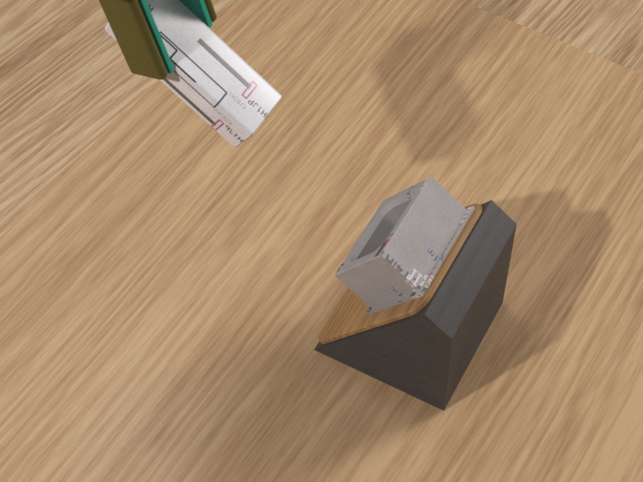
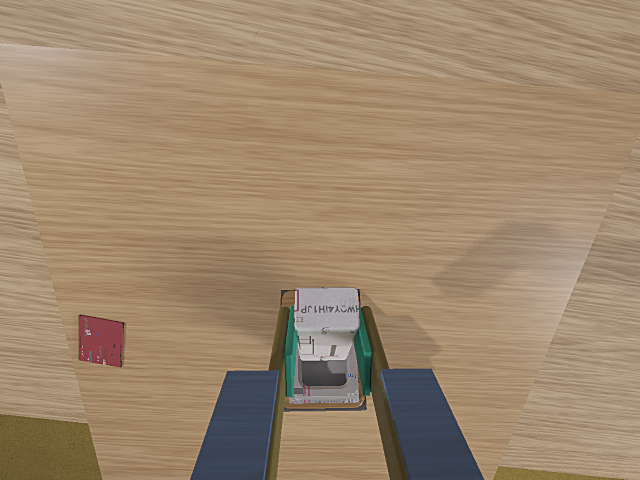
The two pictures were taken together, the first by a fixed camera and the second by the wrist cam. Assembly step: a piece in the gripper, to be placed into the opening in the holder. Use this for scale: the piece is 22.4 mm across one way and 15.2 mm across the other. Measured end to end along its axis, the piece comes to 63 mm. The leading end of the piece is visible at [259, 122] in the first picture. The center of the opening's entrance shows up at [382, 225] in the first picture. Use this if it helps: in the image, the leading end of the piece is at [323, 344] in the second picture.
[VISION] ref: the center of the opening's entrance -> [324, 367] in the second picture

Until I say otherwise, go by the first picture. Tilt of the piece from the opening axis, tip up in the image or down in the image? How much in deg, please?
0.1 deg down
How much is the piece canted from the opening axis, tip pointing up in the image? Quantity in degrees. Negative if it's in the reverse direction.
-0.1
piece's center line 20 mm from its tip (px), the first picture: [218, 85]
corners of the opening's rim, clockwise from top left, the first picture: [384, 206], [414, 192], [379, 246], [350, 259]
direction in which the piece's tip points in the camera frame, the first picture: [0.72, 0.65, 0.23]
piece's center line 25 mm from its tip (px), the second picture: [324, 332]
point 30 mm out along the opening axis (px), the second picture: [325, 359]
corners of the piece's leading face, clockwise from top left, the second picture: [301, 330], [344, 329], [345, 358], [301, 359]
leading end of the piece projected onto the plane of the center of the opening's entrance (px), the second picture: [321, 364]
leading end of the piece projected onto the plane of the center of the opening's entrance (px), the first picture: [377, 230]
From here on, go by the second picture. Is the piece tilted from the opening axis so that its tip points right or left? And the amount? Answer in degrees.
0.2 deg left
